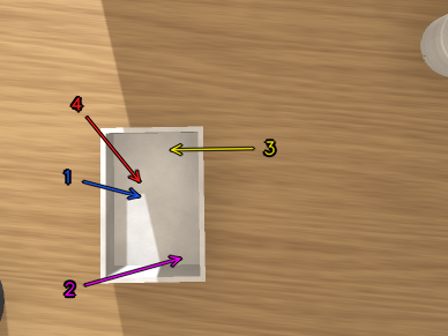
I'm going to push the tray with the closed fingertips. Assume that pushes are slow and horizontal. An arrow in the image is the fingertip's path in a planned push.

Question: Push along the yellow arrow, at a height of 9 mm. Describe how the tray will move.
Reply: It slides, and turns counterclockwise by about 20° (seen from above).
